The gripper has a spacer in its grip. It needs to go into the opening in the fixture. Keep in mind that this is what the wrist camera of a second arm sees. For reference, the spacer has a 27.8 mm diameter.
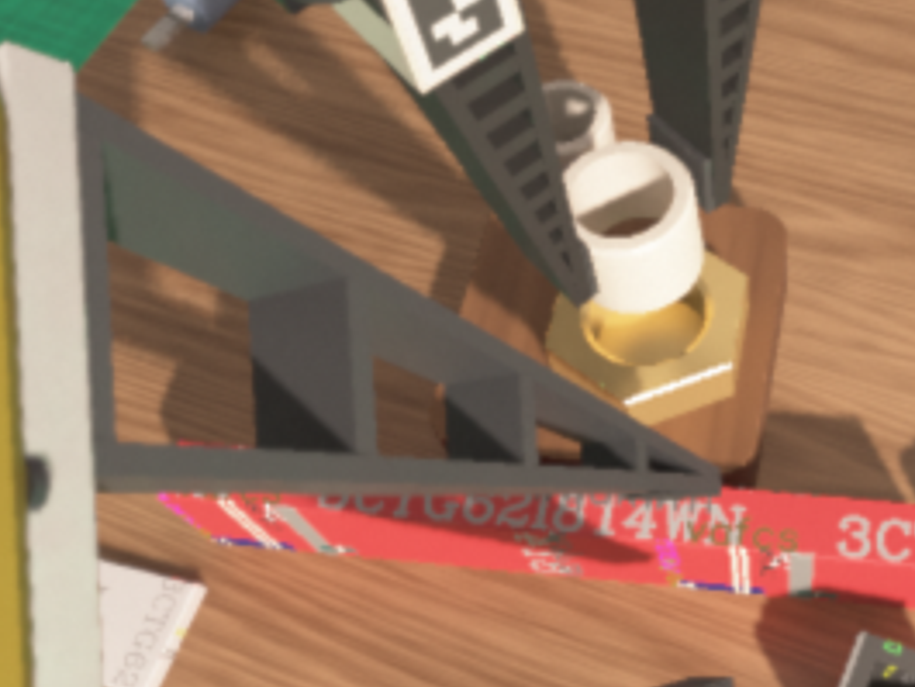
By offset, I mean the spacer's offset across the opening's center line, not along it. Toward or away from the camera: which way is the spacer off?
Toward the camera
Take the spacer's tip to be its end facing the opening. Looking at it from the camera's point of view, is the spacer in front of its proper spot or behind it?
front
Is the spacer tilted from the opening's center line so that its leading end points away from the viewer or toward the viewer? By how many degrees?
away, 1°
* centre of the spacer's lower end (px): [637, 256]
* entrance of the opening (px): [646, 309]
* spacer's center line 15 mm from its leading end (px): [625, 210]
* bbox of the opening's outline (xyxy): [587, 261, 705, 360]
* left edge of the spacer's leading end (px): [573, 270]
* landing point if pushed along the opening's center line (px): [652, 332]
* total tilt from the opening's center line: 3°
